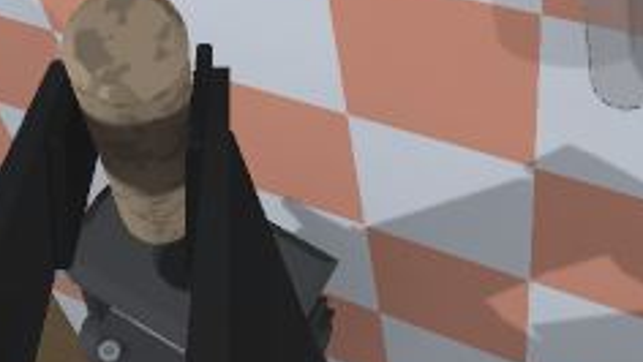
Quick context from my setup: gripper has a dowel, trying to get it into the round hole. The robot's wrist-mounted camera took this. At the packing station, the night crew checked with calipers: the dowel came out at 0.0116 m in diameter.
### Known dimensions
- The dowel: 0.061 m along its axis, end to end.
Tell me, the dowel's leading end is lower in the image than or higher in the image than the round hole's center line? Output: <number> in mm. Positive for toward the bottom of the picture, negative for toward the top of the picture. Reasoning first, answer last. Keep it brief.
Tip at [160, 206], round hole at [191, 253]
Gap along the axis ≈ 19.6 mm
Pushed straight in, it lands at [166, 236]
Its miss has a component of 17.3 px toward the top of the picture
Scale that way ≈ 5.97 px/mm
Offset = 17.3 / 5.97 = 2.9 mm
Answer: -2.9
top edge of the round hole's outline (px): [191, 218]
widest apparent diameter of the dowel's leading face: 62 px
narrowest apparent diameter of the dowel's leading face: 60 px
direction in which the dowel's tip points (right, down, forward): [0.00, 0.28, 0.96]
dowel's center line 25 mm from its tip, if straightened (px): [149, 156]
